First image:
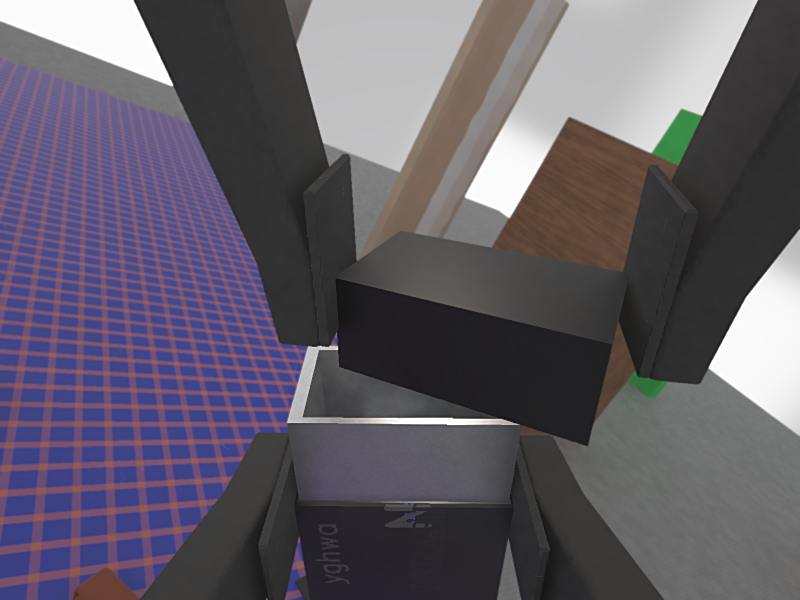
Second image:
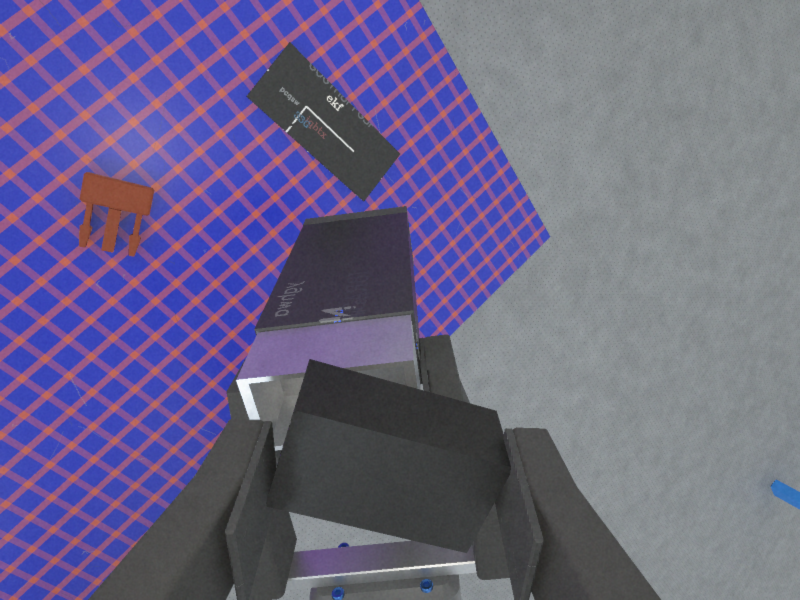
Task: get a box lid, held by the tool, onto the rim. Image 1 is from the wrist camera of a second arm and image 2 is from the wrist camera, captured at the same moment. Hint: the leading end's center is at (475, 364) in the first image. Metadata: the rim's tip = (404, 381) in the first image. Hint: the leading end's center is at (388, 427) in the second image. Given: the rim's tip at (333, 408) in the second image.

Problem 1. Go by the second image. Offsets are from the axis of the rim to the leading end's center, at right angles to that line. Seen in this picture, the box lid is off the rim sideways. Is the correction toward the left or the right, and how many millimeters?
Toward the left, 15.5 mm
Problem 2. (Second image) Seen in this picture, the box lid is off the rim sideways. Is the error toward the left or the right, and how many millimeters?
Toward the right, 15.5 mm
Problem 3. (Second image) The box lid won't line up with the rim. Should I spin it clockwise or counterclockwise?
Spin it 26° counterclockwise.
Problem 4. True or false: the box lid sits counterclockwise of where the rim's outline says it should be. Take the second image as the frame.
False.
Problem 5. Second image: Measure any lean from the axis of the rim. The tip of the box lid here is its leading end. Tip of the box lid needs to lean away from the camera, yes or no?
No
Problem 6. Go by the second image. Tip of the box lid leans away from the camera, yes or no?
Yes
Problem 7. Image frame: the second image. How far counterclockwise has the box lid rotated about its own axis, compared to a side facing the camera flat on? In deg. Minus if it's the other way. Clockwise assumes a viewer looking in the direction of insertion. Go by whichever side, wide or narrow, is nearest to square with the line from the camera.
-17
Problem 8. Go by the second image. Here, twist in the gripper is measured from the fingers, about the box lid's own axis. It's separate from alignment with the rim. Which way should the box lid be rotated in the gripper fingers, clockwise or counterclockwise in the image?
Counterclockwise
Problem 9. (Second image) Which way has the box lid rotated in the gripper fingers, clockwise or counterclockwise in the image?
Clockwise
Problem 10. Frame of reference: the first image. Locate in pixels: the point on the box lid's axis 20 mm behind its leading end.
(483, 281)
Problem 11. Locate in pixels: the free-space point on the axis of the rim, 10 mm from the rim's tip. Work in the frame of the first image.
(404, 346)
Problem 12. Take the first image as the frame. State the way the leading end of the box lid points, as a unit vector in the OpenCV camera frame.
[-0.01, 0.88, 0.47]
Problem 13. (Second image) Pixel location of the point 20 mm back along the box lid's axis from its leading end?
(387, 482)
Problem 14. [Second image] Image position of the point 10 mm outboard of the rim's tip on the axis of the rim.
(329, 433)
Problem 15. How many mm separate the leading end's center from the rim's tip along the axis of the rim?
7.2 mm
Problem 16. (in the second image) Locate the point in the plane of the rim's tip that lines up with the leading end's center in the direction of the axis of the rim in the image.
(388, 410)
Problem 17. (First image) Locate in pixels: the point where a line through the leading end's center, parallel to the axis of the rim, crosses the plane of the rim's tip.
(472, 390)
